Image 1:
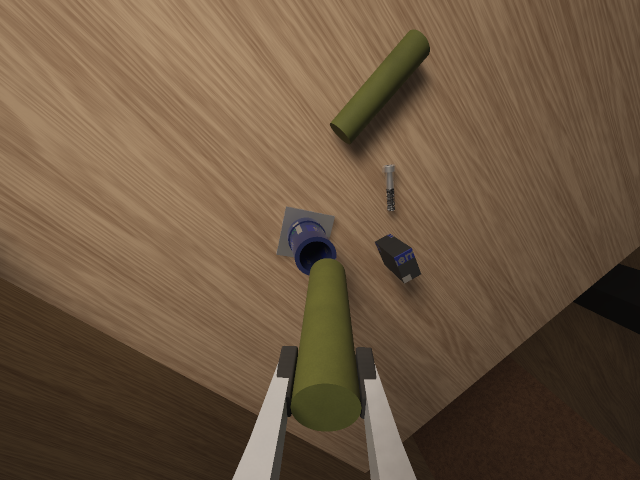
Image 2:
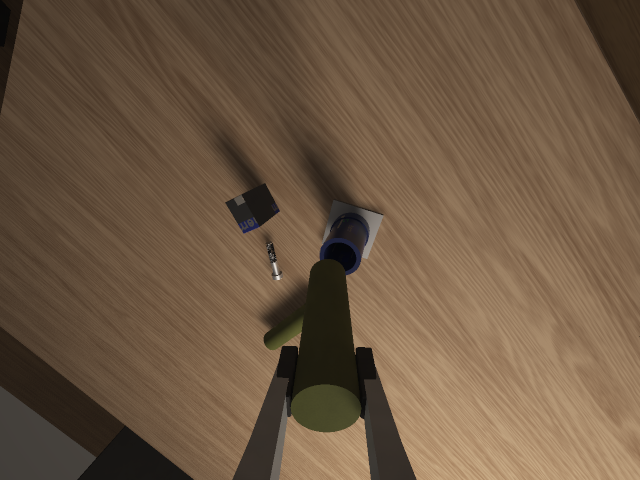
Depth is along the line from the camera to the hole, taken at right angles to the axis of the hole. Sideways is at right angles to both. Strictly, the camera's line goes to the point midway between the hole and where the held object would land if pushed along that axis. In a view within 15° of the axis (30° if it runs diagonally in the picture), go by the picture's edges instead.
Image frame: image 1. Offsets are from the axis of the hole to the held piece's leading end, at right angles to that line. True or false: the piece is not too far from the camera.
False

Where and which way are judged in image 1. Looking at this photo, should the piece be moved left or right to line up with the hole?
It should be moved left.

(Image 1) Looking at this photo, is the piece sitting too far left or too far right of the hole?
It's sitting too far right.

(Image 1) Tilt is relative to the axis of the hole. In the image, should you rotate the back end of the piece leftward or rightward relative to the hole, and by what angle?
Rightward, 13°
